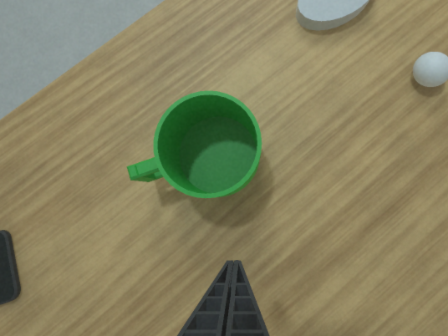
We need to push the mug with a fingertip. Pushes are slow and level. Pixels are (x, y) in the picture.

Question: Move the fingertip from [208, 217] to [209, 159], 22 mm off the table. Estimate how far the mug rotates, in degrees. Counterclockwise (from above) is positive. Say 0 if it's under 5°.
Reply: 0
